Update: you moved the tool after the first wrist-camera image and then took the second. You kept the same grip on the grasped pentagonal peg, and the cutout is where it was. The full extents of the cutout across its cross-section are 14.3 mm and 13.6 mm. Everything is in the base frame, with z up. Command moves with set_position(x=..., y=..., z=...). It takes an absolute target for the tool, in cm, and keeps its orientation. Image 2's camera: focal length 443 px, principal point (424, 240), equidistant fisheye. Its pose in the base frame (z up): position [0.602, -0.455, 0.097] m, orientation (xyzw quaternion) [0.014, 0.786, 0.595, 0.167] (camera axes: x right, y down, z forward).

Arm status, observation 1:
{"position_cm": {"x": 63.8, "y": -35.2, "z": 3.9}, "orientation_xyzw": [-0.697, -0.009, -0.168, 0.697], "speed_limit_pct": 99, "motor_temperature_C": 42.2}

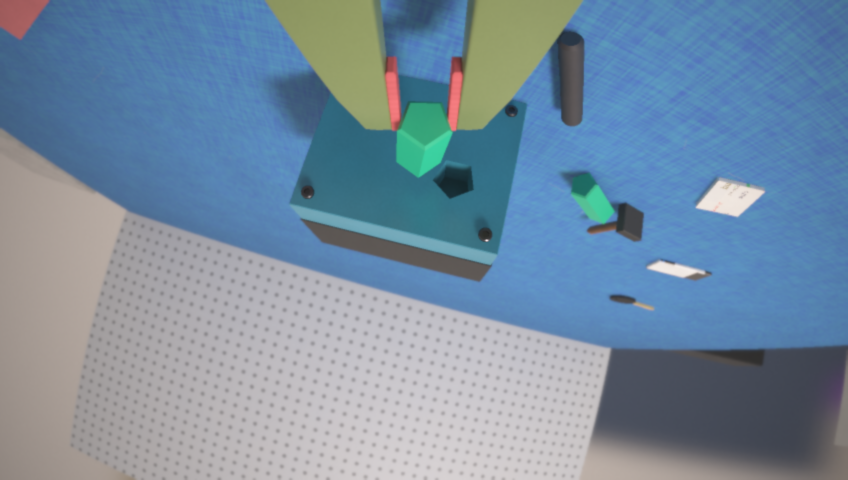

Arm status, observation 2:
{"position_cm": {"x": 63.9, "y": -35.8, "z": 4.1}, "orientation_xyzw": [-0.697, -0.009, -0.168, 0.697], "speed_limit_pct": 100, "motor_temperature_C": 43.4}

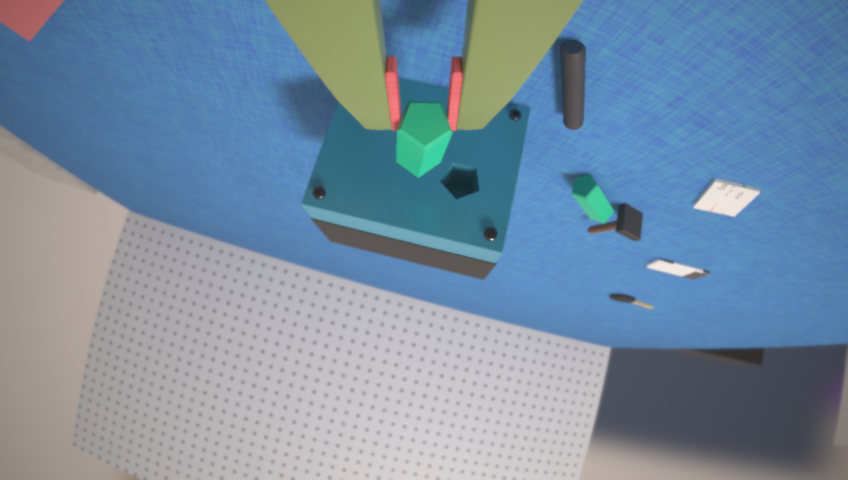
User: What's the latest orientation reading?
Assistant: [-0.697, -0.009, -0.168, 0.697]

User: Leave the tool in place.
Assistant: set_position(x=63.9, y=-35.8, z=4.1)

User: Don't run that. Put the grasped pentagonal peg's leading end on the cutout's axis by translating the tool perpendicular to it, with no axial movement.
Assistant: set_position(x=62.5, y=-35.5, z=3.9)
